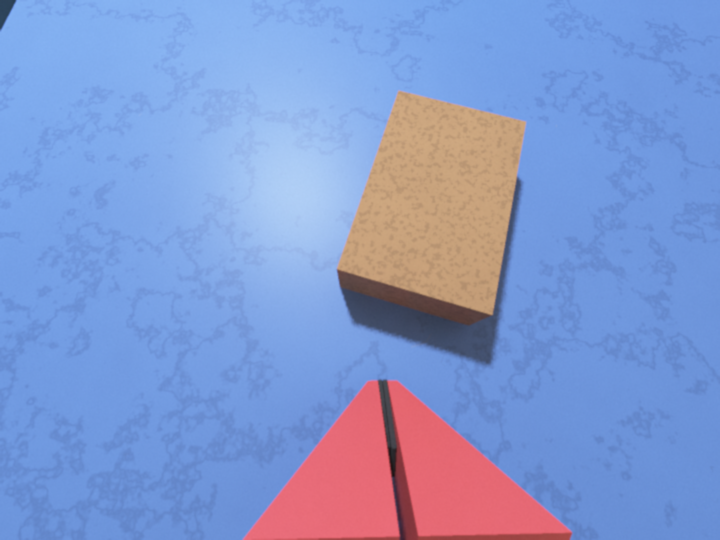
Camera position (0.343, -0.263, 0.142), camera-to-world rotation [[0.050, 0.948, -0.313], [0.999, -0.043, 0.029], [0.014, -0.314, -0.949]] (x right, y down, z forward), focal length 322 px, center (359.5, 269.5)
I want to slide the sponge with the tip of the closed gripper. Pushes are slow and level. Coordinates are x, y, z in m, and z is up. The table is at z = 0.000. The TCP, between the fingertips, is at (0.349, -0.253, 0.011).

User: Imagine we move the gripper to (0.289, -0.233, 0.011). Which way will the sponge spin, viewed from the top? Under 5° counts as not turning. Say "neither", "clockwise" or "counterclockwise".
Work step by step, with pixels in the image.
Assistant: The push goes from (381, 392) to (419, 244).
In the image, it goes mostly up.
The center of mass is at (432, 204).
The push's line passes through the center of mass.
Pushing up, through the center of mass, slides it with almost no turn.
Answer: neither
